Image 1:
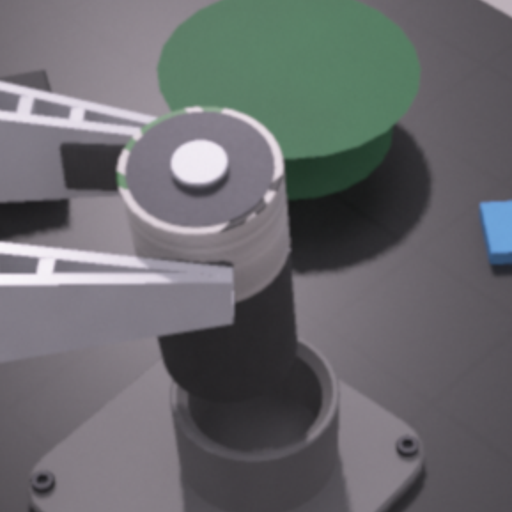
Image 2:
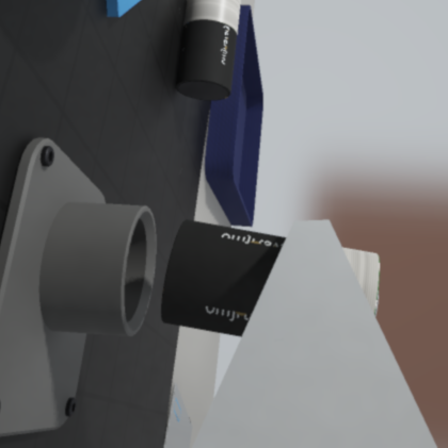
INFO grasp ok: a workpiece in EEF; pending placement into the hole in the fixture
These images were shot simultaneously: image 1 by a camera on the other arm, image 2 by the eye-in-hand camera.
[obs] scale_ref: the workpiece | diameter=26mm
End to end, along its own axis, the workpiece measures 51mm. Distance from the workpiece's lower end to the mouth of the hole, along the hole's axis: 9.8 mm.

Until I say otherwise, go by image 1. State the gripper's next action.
Swing the workpiece's rear end 3° right and 6° away from the camera, pivoting on its tip. Shift the workpiece 0.4 cm right and 0.4 cm towards the camera. Then push it straight in.
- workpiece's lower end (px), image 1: [229, 345]
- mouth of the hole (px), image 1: [254, 390]
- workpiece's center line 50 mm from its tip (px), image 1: [200, 167]
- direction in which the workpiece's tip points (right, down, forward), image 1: [0.00, 0.47, 0.88]
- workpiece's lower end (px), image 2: [174, 270]
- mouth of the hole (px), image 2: [141, 269]
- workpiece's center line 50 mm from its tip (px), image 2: [370, 305]
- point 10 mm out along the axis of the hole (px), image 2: [179, 272]
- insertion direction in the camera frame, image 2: [-1.00, -0.06, 0.01]
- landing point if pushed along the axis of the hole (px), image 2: [136, 267]
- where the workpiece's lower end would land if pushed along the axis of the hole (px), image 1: [232, 377]
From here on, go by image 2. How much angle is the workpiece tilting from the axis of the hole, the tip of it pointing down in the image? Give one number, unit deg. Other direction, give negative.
-6
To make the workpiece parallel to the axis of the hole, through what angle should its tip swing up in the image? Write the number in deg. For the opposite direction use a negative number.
-6
